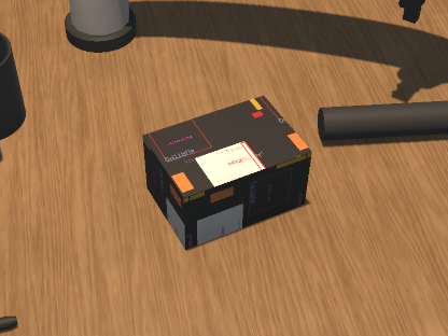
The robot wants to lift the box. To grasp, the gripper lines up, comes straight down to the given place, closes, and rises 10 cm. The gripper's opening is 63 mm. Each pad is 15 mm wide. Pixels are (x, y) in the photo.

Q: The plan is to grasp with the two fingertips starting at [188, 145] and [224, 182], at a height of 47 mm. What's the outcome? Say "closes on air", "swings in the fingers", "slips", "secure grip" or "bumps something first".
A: bumps something first
